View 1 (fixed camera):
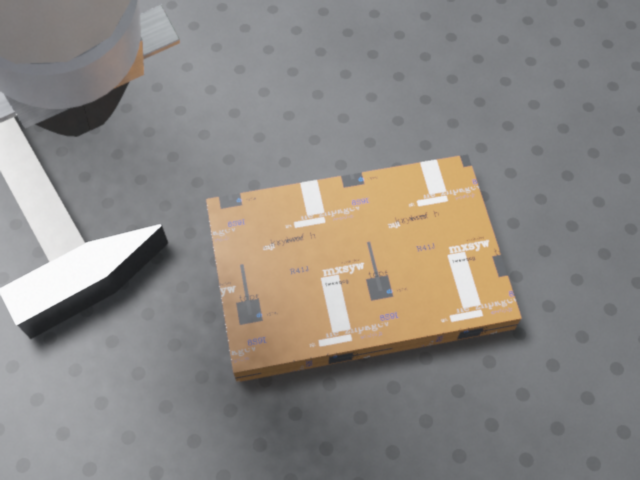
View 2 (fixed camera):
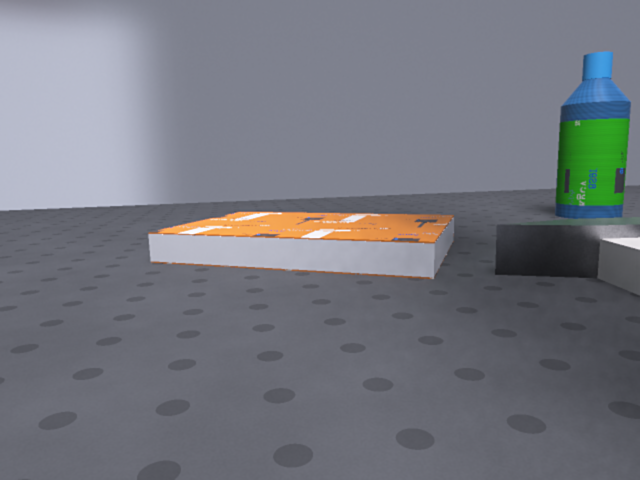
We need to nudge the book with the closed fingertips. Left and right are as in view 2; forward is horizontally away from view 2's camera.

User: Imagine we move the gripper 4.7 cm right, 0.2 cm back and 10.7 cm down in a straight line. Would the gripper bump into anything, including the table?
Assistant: No.
